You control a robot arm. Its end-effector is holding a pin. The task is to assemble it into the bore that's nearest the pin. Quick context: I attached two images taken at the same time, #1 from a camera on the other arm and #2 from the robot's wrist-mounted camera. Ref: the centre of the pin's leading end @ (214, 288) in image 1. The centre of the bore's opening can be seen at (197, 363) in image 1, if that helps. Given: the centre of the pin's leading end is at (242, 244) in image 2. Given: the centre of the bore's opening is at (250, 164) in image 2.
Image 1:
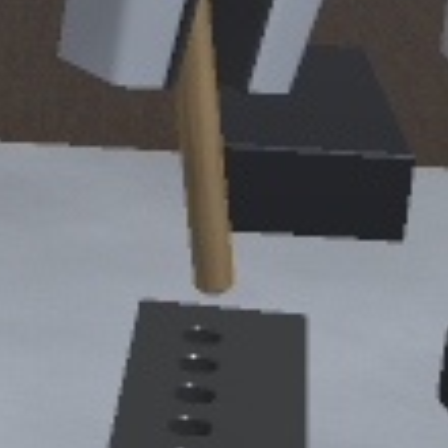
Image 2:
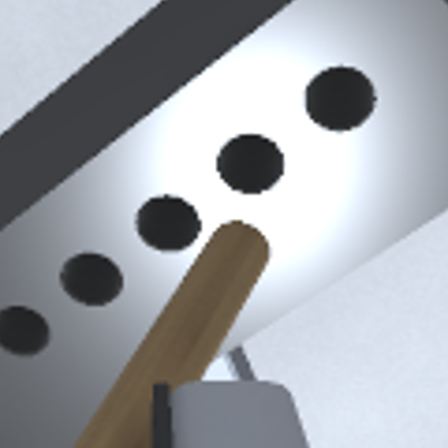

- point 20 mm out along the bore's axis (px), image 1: (211, 228)
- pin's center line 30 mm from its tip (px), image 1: (194, 83)
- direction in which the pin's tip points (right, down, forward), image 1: [0.15, 0.86, 0.48]
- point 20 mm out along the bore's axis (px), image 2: (234, 278)
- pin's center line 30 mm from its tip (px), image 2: (127, 433)
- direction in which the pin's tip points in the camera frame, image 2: [0.37, -0.52, 0.77]
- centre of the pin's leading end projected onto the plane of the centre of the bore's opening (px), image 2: (251, 179)
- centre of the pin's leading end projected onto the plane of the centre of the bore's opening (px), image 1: (206, 367)

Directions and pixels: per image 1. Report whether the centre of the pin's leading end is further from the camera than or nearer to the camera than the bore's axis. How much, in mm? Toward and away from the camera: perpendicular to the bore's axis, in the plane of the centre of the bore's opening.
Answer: nearer, 1 mm

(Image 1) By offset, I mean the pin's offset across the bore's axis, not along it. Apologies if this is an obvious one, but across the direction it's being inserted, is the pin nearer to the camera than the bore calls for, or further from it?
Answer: nearer

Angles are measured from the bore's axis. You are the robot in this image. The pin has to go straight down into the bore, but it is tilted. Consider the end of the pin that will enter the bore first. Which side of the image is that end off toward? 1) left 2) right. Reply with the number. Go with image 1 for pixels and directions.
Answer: 2

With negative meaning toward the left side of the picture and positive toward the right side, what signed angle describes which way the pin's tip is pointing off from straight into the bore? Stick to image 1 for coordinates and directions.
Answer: +10°

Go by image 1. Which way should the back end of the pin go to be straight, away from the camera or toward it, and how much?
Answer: Away from the camera, 7 degrees.

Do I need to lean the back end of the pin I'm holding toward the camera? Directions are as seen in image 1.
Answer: No.
